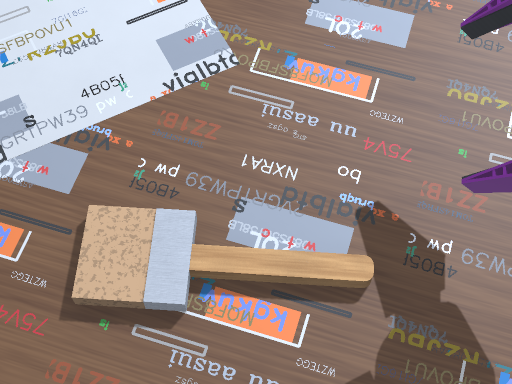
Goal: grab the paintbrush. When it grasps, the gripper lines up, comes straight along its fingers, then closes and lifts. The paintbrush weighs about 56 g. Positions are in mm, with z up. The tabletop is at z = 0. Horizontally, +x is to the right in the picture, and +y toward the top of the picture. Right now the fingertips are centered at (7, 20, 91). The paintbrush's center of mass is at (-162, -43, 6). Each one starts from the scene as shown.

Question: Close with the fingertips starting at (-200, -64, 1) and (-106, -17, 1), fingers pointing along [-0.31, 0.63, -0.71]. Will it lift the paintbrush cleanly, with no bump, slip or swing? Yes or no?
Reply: No

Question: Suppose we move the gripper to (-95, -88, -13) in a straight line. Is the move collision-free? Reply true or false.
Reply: false

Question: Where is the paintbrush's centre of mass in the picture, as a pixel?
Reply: (186, 260)

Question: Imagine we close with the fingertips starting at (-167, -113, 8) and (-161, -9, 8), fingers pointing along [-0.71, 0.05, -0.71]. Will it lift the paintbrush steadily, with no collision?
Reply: Yes.

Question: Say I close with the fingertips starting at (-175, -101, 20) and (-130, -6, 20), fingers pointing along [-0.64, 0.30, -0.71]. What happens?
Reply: The fingers miss it, and close on air.

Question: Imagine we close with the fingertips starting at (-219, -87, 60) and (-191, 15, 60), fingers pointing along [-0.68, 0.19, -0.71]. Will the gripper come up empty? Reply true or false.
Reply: true

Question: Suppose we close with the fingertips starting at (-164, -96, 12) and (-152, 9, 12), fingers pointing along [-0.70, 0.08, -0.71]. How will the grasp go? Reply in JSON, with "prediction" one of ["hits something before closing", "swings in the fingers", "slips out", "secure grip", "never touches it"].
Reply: {"prediction": "secure grip"}

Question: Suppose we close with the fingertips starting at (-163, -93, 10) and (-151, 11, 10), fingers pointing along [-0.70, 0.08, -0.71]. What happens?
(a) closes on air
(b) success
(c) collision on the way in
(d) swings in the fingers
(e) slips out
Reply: b
